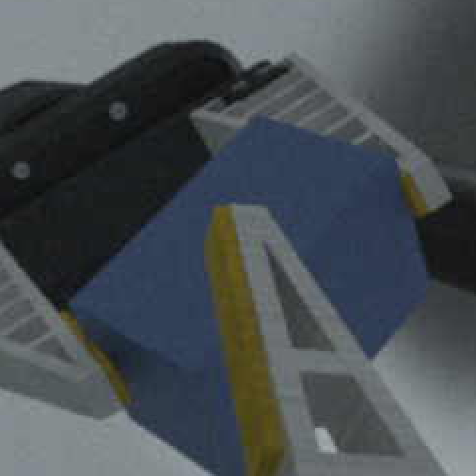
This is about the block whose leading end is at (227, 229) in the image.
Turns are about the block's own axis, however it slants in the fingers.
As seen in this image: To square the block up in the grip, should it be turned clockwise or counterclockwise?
Clockwise
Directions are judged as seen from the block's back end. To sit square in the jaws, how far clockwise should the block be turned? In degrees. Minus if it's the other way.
-18
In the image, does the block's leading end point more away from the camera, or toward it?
Toward
